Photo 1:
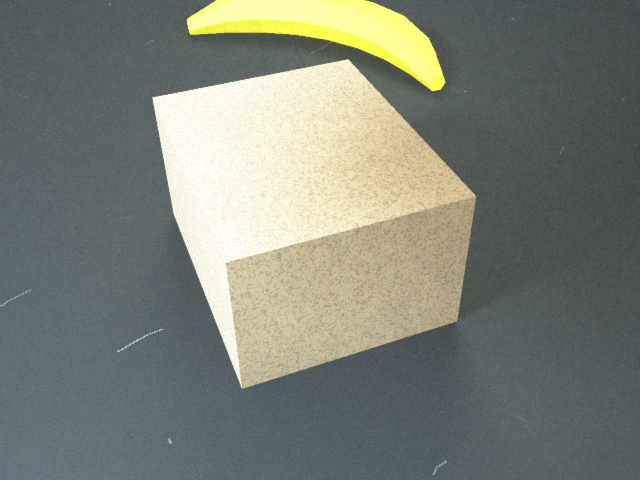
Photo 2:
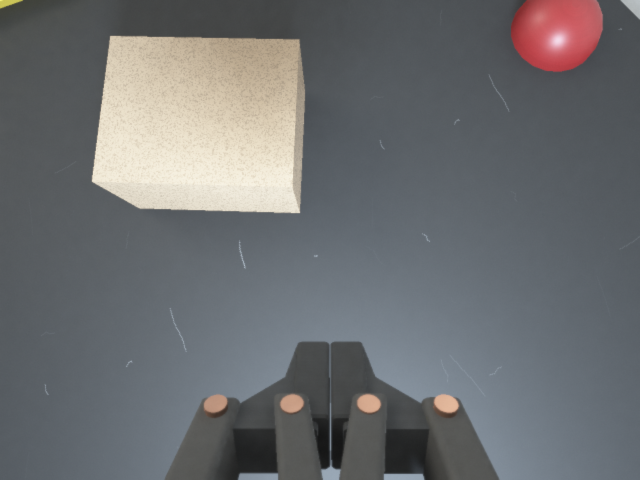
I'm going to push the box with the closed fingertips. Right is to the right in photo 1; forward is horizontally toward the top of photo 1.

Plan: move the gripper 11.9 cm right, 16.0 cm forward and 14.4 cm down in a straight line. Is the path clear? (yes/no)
no
